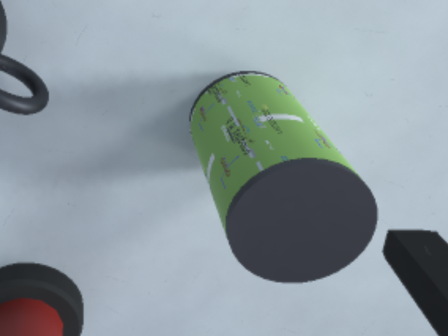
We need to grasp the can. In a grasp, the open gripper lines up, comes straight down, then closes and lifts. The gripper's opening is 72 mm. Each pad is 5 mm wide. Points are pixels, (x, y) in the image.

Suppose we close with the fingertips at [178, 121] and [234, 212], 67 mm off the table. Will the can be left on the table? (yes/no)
yes
